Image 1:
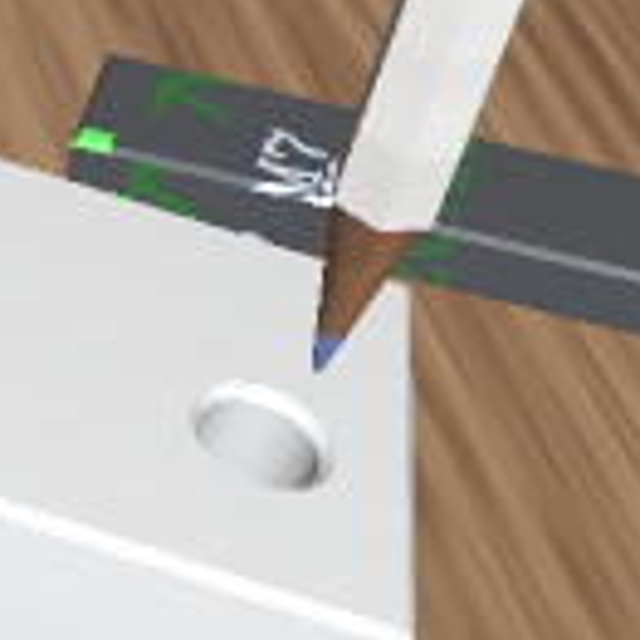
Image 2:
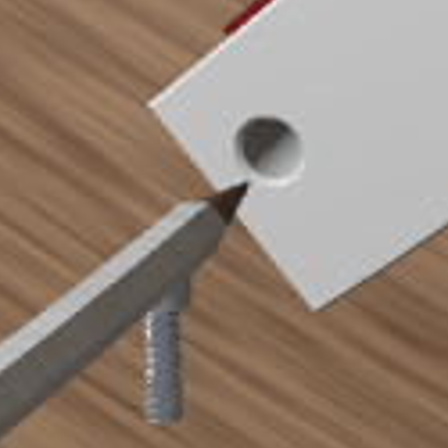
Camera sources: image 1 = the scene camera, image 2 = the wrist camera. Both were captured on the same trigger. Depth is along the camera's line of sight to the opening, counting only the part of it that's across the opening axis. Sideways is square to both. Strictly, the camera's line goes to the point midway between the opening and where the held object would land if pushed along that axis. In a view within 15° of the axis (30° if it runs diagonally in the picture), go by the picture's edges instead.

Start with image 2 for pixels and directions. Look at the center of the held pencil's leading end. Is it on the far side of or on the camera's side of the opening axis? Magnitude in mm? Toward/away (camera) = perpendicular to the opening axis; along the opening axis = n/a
Far side, 1.6 mm
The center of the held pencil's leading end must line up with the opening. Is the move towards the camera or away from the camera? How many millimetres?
Towards, 1.6 mm
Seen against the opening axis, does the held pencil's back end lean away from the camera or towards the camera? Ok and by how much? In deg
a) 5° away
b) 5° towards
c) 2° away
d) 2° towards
b
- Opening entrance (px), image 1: (262, 435)
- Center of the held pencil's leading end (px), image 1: (317, 368)
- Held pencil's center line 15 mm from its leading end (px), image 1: (382, 198)
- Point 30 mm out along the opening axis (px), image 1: (436, 93)
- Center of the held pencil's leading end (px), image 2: (247, 183)
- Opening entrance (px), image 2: (269, 151)
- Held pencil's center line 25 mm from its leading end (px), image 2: (162, 258)
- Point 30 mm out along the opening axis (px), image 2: (159, 255)
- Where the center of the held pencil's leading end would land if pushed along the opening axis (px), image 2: (267, 164)
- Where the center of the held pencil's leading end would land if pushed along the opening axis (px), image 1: (285, 431)
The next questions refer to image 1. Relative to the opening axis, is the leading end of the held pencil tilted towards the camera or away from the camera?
Away
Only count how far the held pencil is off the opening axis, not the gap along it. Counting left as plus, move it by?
1.1 mm
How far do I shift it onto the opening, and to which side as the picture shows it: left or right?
1.1 mm to the left
